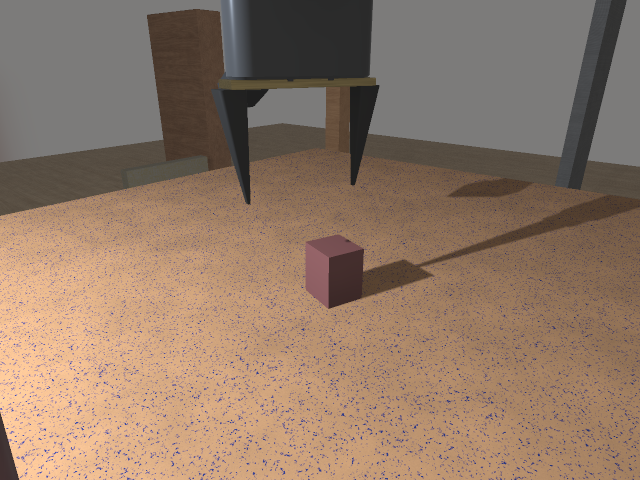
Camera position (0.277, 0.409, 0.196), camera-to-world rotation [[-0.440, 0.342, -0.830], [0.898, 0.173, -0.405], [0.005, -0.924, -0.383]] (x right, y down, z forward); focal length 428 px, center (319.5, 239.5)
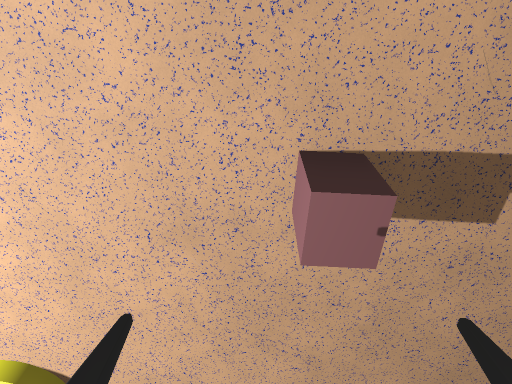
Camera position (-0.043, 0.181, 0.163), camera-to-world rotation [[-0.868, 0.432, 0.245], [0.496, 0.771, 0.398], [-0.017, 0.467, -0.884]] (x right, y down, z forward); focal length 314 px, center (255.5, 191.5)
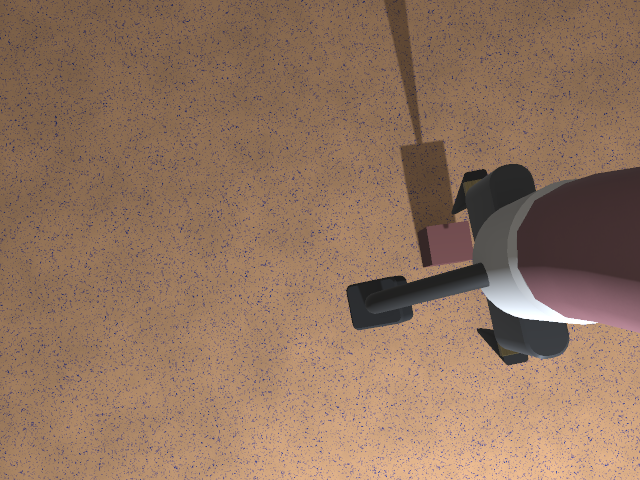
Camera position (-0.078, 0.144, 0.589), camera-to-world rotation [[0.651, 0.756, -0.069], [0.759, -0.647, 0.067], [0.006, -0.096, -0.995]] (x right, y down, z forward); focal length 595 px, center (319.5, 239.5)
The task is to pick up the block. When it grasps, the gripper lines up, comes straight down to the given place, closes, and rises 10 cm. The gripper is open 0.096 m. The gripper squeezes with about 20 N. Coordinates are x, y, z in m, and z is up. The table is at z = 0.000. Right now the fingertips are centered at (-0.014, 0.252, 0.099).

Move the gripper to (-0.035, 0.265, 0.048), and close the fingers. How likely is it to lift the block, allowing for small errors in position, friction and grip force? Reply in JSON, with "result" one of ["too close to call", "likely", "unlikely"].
{"result": "too close to call"}

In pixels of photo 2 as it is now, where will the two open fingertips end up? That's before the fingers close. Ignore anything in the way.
(229, 225) and (450, 227)

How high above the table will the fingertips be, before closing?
0.048 m
